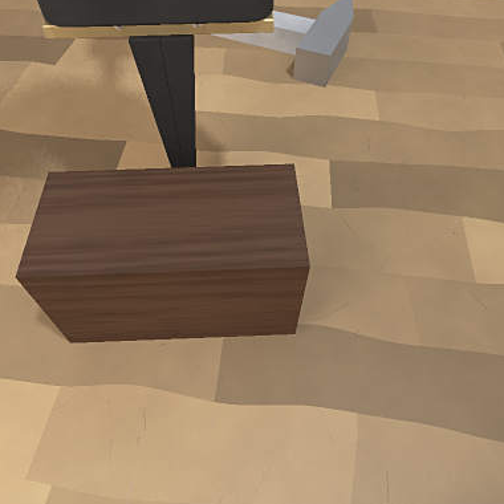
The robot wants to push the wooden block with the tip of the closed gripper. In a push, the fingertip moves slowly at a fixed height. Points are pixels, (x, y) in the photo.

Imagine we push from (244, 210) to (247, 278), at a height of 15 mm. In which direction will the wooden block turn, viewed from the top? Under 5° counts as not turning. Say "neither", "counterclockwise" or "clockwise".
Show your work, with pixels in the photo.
In the photo, it goes mostly down.
The center of mass is at (177, 257). Projected to the push's height, it's at (182, 276).
The push's line passes right of the center of mass.
Pushing down, right of the center of mass, turns it clockwise.
Answer: clockwise
